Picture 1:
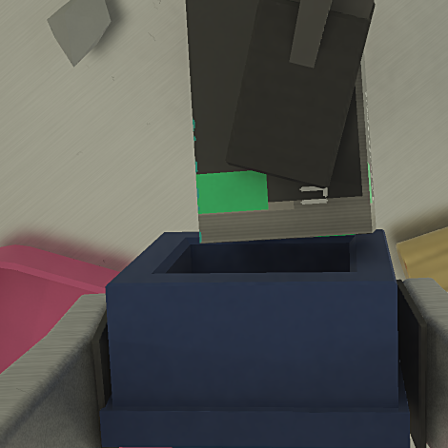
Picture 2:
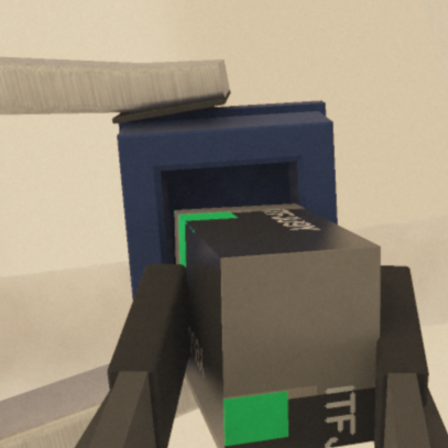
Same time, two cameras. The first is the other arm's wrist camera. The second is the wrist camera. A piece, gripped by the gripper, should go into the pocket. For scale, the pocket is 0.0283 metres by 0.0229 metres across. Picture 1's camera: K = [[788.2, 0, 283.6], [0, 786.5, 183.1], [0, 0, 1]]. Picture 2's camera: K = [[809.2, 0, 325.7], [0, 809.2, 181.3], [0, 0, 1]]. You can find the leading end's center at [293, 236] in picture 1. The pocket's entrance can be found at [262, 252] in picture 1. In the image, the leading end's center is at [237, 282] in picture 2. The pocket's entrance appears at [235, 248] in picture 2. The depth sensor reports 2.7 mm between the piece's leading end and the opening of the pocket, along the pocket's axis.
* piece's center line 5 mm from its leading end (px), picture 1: [291, 205]
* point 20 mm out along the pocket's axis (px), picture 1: [258, 130]
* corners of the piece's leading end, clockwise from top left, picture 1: [199, 243], [228, 238], [376, 229], [372, 233]
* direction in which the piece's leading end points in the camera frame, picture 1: [0.06, 1.00, -0.04]
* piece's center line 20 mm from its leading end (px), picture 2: [268, 315]
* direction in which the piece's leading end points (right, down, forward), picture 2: [-0.32, -0.12, 0.94]
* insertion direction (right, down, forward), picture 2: [-0.15, -0.18, 0.97]
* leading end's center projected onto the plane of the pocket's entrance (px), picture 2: [237, 278]
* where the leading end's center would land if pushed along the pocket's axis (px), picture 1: [294, 252]
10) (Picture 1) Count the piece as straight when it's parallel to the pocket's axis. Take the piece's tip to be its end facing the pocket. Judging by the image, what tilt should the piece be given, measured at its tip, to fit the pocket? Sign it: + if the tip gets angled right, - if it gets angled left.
-2°
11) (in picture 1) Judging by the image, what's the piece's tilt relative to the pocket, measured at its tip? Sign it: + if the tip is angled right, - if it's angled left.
2°
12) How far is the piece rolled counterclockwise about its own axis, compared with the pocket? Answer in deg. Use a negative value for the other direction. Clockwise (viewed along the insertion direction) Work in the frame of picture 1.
-3
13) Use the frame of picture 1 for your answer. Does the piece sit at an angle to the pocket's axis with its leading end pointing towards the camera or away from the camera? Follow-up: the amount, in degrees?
11° towards
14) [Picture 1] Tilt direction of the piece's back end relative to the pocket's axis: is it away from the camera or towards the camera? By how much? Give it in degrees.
11° away
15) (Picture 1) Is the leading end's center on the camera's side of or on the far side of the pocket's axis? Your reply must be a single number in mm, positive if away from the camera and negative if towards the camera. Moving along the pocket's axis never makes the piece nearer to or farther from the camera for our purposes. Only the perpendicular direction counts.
-0.5
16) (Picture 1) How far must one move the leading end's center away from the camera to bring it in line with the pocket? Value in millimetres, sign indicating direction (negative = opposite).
0.5
